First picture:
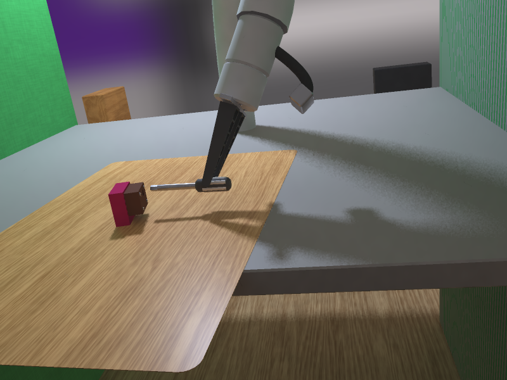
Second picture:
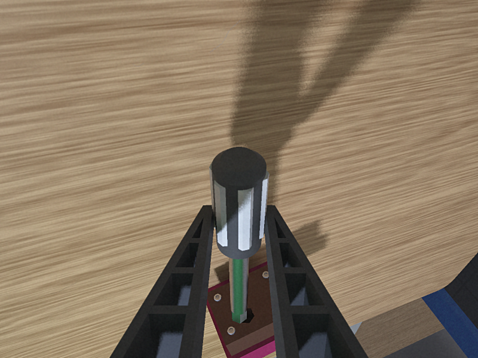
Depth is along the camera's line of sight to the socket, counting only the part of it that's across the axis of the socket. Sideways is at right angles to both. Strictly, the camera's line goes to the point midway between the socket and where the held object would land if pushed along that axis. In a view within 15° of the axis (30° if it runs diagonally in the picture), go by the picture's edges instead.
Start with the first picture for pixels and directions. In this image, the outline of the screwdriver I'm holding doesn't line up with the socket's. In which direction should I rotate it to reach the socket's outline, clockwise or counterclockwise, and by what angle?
Counterclockwise, 15°.
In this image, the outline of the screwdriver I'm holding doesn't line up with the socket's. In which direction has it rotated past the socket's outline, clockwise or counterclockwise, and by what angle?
Clockwise, 15°.
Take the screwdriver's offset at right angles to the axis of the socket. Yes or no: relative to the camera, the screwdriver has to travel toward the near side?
Yes
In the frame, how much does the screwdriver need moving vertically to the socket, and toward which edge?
4.0 mm, toward the bottom edge
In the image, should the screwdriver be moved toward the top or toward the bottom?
Bottom
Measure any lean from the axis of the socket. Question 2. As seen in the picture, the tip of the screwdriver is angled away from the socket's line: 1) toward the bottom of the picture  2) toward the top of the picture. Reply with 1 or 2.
2
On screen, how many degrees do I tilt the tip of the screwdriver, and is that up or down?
4°, down
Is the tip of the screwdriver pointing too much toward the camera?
No
